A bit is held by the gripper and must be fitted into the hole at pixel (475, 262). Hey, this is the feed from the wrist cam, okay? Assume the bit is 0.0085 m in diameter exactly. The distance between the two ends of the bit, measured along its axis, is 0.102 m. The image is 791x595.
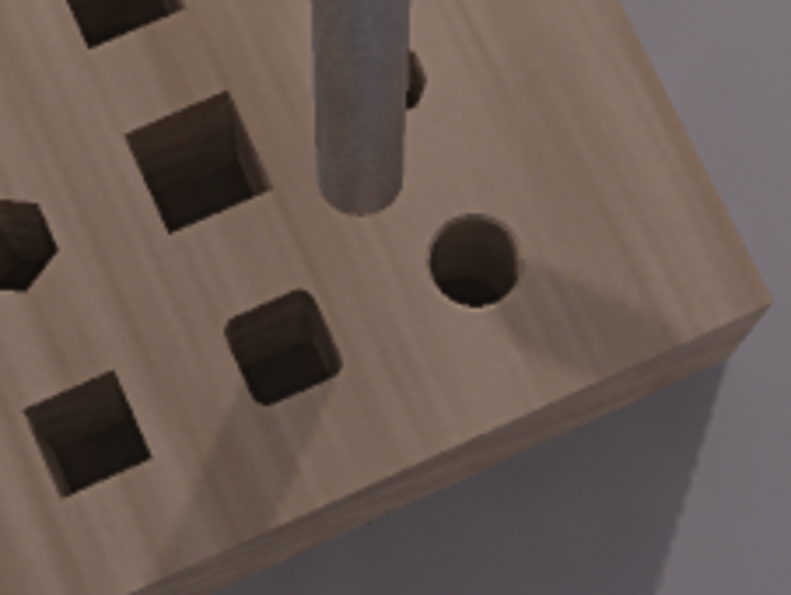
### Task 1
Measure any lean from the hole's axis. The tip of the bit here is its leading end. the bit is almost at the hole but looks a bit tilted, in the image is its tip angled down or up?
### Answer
its tip is angled down.
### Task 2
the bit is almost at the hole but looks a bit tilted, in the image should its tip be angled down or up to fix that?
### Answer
its tip should be angled up.
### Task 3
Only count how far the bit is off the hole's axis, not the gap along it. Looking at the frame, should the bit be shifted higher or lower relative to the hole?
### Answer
Lower
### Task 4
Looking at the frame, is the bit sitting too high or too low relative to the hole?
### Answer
Too high
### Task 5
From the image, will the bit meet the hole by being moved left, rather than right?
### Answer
No
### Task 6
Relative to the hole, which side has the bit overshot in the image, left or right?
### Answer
Left
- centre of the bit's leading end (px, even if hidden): (360, 180)
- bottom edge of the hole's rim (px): (475, 306)
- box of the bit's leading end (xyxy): [325, 150, 394, 211]
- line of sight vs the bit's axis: 26°
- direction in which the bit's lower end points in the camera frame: [0.00, 0.41, 0.91]
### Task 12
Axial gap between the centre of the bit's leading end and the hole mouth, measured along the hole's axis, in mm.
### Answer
Hard to tell when looking along the axis: probably 0 to 14 mm. A look from the side would settle it.
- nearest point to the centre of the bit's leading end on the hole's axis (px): (480, 238)
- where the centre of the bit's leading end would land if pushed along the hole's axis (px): (359, 206)
